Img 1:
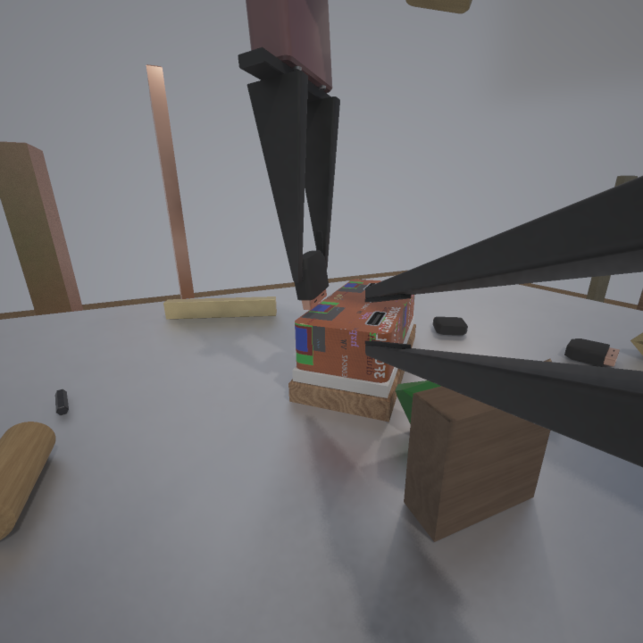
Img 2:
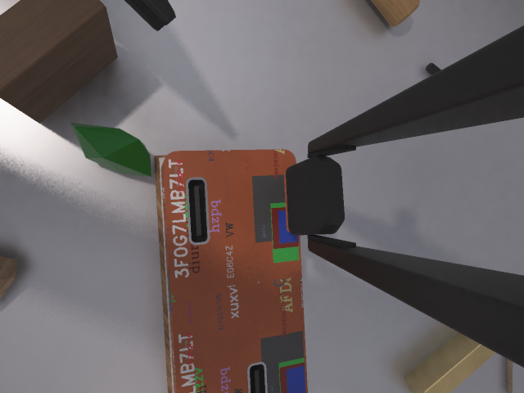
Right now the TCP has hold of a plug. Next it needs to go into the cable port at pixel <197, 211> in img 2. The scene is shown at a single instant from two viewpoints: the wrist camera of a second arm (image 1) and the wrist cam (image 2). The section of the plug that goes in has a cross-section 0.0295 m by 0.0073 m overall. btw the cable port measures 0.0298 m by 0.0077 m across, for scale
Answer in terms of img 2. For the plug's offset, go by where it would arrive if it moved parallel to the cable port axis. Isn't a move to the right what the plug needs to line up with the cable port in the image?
No
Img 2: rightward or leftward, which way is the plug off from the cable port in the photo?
rightward
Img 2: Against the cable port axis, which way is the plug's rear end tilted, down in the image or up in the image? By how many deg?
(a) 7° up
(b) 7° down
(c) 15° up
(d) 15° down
a
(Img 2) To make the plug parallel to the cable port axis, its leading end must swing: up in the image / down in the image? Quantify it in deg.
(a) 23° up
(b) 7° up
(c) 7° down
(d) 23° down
b
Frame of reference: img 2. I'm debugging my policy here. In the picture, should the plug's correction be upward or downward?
Downward
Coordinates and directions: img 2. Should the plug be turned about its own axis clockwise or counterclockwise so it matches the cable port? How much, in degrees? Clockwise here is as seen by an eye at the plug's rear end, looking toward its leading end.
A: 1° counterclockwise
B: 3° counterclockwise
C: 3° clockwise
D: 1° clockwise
B
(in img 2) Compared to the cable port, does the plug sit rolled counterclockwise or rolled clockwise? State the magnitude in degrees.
3° clockwise
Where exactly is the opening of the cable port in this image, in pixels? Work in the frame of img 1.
(376, 318)
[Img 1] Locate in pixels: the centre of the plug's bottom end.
(315, 302)
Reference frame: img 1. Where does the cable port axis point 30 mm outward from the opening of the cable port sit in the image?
(378, 275)
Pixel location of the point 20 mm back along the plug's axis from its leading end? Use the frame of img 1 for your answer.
(311, 275)
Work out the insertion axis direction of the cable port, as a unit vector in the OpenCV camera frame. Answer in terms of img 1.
[0.01, 0.95, 0.33]
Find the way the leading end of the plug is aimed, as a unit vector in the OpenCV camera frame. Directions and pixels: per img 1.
[0.15, 0.91, 0.39]
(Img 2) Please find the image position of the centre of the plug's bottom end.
(291, 202)
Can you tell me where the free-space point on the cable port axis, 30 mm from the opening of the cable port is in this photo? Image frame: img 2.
(207, 214)
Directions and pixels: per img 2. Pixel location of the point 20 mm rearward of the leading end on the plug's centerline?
(312, 197)
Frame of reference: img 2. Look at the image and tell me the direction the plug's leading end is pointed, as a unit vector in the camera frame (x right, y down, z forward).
[-0.39, 0.12, 0.91]
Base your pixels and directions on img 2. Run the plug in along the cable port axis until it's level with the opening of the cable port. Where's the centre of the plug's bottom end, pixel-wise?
(285, 201)
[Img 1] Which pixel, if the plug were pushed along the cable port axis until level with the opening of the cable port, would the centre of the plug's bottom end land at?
(315, 312)
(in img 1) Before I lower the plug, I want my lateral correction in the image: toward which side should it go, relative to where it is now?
The right.
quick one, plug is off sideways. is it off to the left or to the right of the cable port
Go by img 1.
to the left
